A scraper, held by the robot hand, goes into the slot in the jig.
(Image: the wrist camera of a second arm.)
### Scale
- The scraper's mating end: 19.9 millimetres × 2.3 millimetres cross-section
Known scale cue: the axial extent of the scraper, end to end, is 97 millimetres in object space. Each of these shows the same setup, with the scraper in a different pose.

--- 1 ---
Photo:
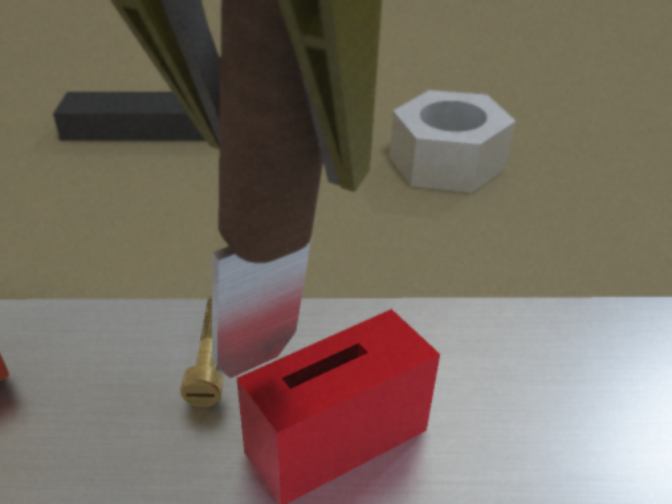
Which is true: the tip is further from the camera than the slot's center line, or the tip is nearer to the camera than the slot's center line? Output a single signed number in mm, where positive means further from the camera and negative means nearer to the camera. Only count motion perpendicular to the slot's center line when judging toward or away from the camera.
-4
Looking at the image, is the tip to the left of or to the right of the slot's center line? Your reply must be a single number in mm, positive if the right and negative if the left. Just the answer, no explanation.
-17
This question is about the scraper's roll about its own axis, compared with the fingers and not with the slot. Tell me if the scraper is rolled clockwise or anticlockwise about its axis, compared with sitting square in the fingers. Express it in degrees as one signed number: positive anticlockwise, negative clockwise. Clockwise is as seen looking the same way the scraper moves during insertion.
-25
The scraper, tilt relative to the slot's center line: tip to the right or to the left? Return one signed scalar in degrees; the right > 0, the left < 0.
-6

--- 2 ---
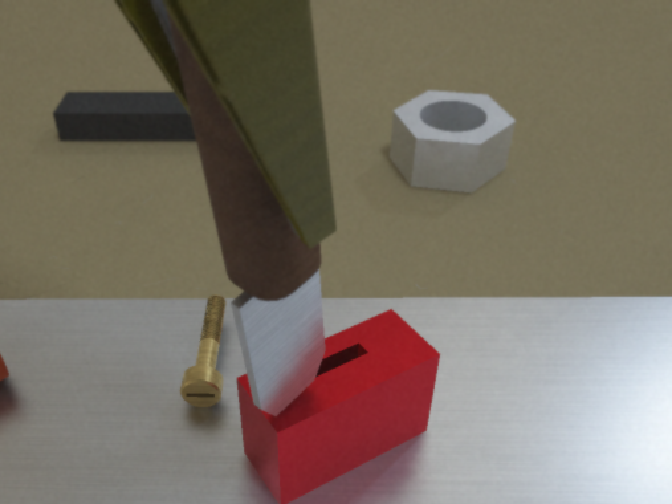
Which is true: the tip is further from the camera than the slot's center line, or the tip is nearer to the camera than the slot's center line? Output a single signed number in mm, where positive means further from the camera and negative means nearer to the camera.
-11
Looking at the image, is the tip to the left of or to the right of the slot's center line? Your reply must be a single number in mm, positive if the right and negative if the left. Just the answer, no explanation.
-7
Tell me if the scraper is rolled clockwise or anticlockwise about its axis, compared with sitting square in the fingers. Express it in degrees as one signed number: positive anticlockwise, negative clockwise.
+15
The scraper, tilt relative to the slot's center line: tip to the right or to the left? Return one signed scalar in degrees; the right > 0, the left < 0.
+4

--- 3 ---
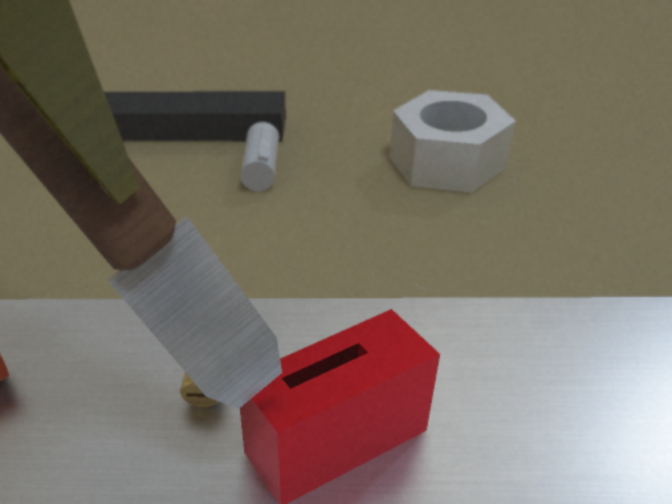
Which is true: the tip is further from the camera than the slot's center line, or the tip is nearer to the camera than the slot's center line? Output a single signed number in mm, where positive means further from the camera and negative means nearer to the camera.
-9
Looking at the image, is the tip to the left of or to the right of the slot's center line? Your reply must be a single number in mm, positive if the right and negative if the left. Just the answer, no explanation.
-15
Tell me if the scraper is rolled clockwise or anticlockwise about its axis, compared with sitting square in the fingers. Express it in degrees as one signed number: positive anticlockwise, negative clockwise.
-8
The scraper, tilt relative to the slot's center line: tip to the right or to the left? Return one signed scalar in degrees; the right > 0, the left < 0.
+29

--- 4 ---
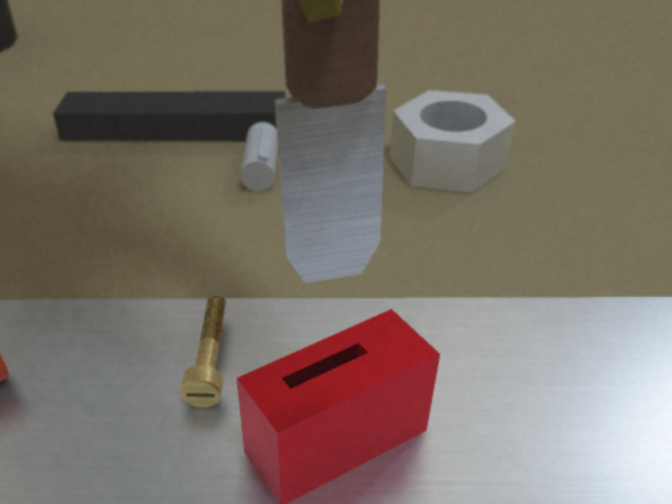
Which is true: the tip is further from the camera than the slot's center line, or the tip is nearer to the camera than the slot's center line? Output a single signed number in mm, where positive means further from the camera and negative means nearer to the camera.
+5
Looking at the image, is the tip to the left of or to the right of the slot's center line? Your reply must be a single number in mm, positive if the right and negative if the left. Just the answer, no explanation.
+1
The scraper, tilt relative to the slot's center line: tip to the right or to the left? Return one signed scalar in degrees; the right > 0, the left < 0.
+2

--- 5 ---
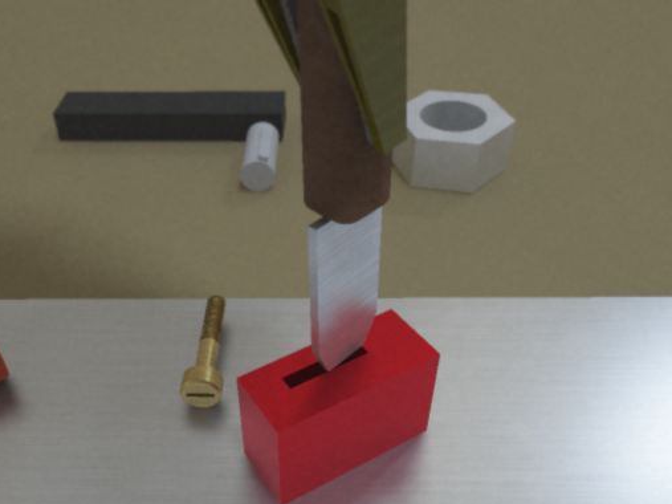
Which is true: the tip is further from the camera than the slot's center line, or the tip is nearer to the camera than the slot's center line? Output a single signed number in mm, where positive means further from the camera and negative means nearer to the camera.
+3
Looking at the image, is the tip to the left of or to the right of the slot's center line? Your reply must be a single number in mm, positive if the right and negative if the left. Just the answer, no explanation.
+4
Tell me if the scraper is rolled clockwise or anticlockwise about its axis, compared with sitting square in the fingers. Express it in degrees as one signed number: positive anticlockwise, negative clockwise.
+15
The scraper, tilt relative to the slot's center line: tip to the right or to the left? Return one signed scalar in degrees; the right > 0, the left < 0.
+1

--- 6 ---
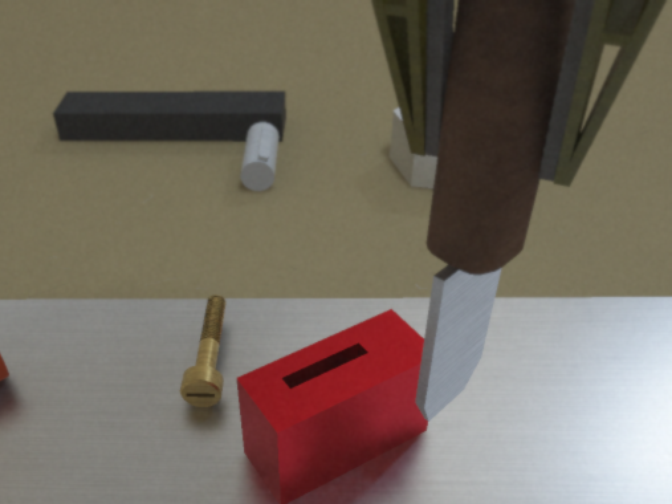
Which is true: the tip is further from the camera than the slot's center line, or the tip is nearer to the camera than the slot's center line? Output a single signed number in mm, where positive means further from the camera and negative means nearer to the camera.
-8
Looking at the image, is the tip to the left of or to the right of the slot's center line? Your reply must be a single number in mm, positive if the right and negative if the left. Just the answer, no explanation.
+27
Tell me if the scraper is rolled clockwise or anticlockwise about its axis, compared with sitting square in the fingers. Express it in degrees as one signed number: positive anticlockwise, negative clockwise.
-19
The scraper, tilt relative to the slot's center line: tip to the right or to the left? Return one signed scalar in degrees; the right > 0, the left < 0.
0
